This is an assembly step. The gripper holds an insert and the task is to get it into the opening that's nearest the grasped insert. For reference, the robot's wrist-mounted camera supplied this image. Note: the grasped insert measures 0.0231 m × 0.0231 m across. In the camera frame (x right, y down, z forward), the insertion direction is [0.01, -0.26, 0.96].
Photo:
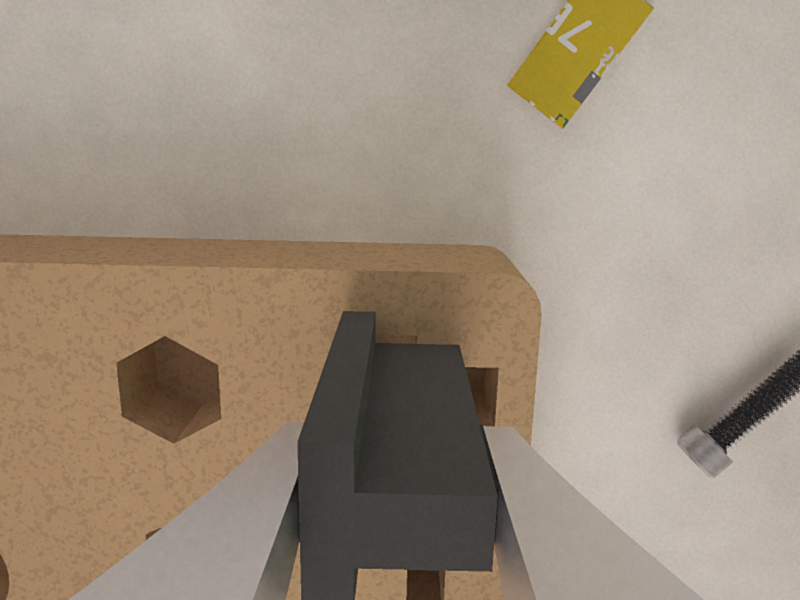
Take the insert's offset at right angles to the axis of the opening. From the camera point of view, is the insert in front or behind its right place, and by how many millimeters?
In front, 7.2 mm

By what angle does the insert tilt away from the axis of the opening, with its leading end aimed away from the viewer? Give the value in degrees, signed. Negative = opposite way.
0.0

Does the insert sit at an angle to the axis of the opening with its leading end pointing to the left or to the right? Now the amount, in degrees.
0.0°

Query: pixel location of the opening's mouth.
(432, 397)

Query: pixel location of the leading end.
(400, 367)

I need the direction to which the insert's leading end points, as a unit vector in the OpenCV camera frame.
[0.01, -0.26, 0.96]

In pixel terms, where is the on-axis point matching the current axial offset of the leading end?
(432, 399)

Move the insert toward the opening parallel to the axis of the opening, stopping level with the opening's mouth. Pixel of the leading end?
(400, 365)
